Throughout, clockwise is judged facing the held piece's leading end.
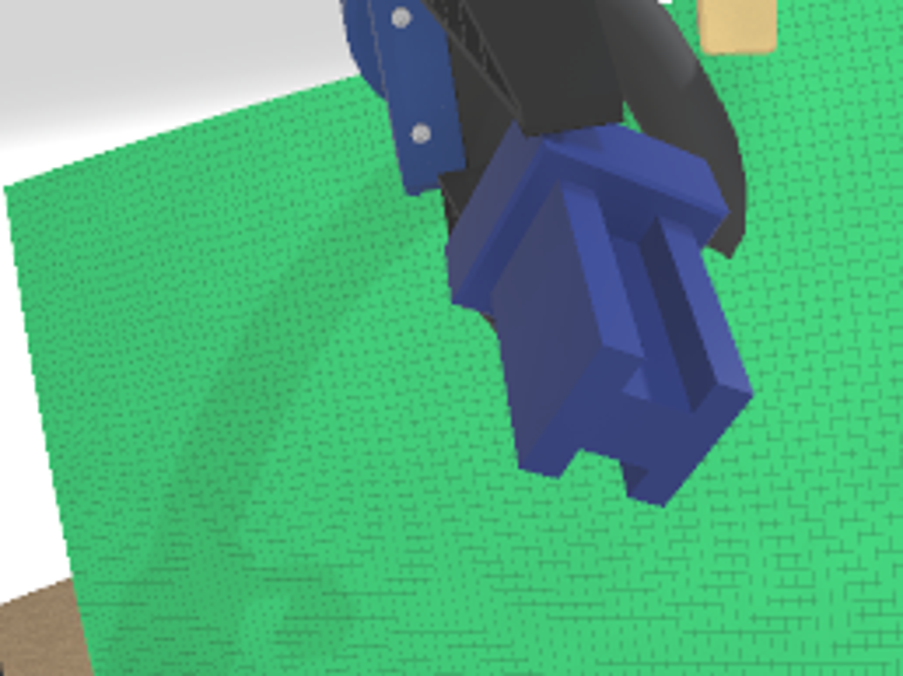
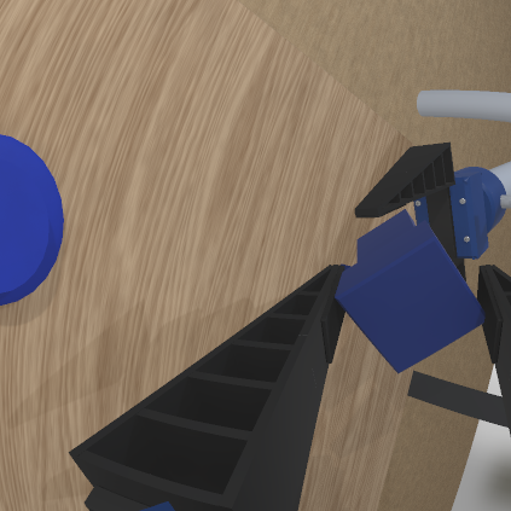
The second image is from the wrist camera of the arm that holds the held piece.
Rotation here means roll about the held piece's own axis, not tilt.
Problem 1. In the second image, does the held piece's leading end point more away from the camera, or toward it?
away

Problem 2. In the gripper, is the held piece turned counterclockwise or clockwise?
clockwise

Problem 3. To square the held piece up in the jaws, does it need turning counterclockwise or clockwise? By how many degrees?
32° counterclockwise
